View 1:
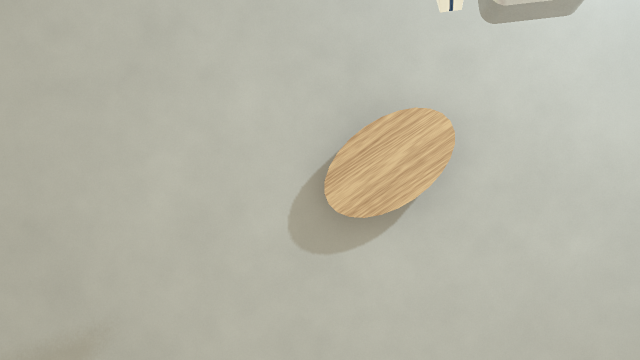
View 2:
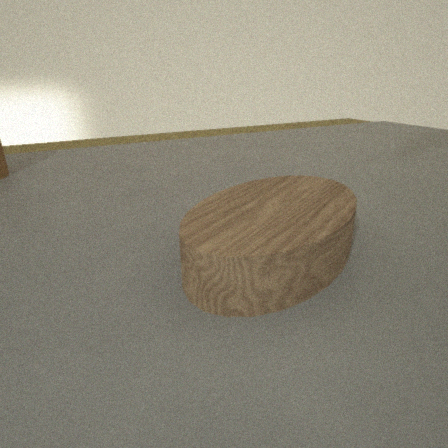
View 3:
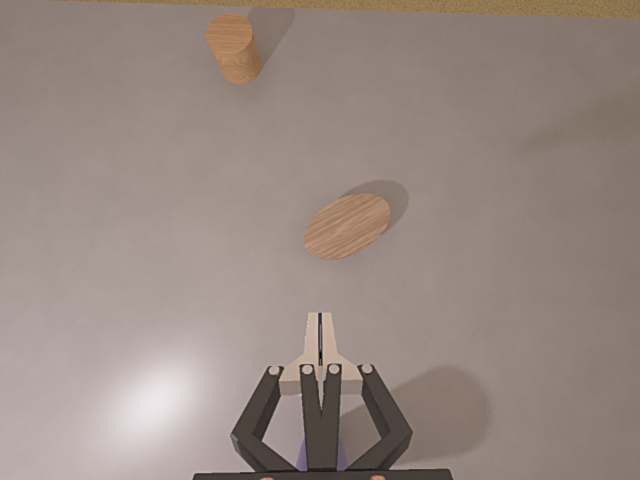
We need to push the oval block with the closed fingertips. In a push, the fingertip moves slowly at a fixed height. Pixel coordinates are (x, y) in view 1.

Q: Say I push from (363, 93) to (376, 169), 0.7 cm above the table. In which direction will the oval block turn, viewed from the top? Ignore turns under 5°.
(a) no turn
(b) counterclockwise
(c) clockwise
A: b
